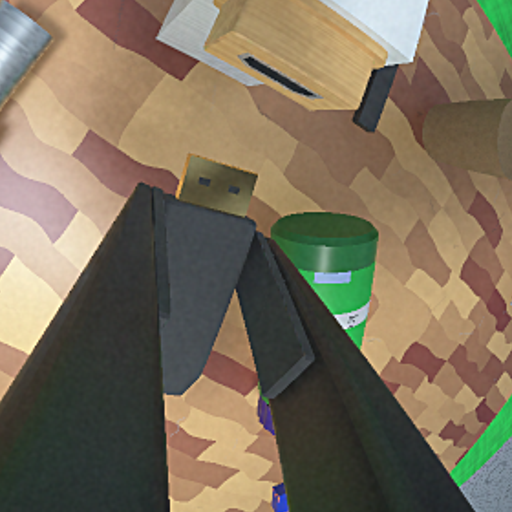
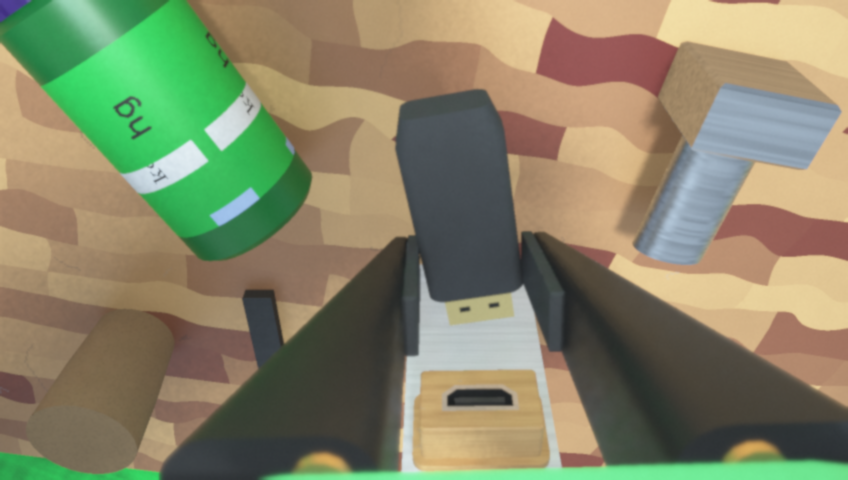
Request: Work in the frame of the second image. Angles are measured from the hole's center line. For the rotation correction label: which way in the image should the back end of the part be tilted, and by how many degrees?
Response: Right, 8°
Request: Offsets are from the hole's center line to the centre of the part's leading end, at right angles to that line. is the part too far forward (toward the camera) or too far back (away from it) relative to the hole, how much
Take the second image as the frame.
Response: too far back, 7.4 mm
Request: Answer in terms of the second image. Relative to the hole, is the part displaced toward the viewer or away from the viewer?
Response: Away from the viewer
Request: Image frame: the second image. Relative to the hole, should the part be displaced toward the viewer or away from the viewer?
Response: Toward the viewer
